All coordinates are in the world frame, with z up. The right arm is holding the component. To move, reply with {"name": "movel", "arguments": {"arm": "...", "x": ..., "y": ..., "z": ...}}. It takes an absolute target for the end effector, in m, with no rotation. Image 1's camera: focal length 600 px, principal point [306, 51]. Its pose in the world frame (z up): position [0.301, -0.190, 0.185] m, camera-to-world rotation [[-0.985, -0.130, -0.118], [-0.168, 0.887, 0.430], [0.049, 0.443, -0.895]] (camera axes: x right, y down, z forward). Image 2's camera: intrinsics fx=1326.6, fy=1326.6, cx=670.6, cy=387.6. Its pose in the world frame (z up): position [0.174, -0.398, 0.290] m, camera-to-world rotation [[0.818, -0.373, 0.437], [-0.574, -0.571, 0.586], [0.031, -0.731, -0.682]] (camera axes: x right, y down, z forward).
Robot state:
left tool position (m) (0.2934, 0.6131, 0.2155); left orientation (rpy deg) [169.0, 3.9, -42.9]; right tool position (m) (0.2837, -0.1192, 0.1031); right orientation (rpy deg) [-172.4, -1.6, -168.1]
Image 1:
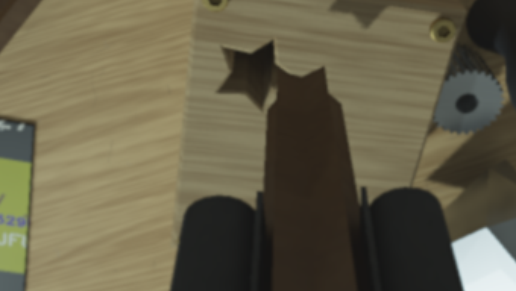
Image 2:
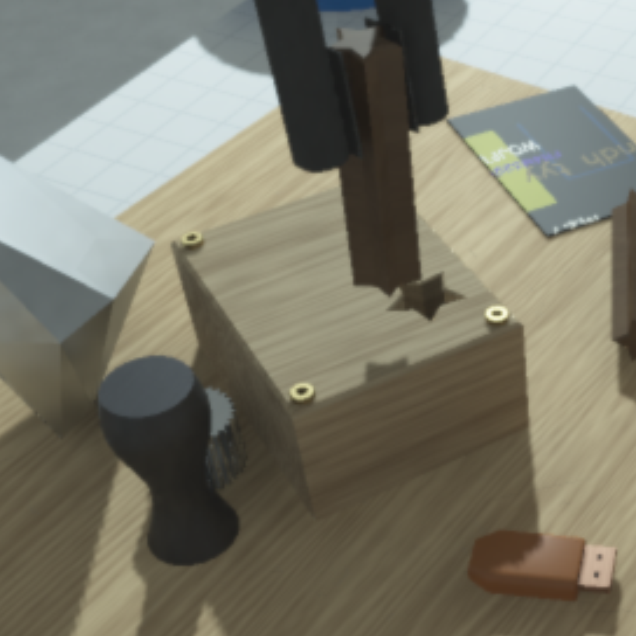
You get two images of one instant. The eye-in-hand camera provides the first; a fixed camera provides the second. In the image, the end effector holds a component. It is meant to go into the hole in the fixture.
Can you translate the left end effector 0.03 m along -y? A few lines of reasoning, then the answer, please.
Now at (0.2934, 0.6131, 0.2155)
Move by (0.0000, -0.0300, 0.0000)
x: 0.2934 + 0.0000 = 0.2934
y: 0.6131 - 0.0300 = 0.5831
z: 0.2155 + 0.0000 = 0.2155
Answer: {"name": "movel", "arguments": {"arm": "left", "x": 0.2934, "y": 0.5831, "z": 0.2155}}
